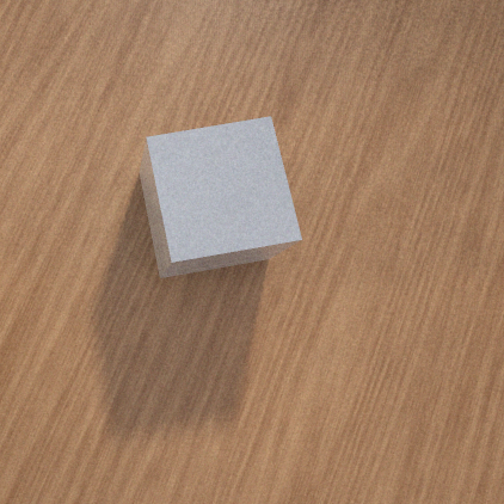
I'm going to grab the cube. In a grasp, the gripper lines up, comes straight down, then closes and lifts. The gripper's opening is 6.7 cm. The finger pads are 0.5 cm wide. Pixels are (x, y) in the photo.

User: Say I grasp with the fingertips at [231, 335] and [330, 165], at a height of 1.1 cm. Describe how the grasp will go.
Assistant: It slips out as the fingers close.
